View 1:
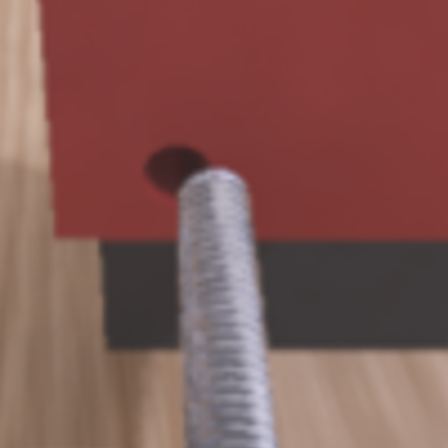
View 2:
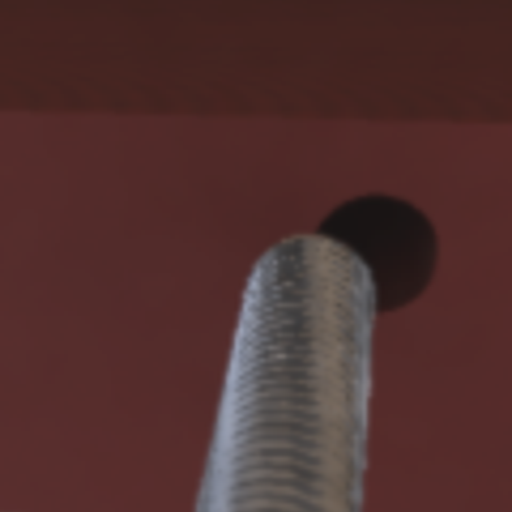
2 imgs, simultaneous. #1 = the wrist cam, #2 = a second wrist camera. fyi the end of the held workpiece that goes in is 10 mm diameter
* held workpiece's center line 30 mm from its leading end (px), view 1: (225,373)
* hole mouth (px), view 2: (374,255)
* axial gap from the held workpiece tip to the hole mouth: 5.8 mm
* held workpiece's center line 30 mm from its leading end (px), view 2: (284,476)
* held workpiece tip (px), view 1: (213,197)
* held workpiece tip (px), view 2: (310,291)
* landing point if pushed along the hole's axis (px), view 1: (214,172)
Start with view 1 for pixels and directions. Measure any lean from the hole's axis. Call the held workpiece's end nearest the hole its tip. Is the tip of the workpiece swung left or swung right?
It's swung left.
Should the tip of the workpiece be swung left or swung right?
It should be swung right.
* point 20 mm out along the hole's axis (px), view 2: (388,373)
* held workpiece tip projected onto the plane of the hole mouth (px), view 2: (309,259)
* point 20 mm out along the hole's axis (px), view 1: (168,270)
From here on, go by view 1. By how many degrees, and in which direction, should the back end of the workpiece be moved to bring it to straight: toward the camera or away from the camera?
2°, toward the camera
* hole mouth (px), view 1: (178,175)
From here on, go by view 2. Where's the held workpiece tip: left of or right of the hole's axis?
left
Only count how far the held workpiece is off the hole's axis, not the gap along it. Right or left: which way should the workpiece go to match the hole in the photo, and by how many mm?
Right, 5.3 mm
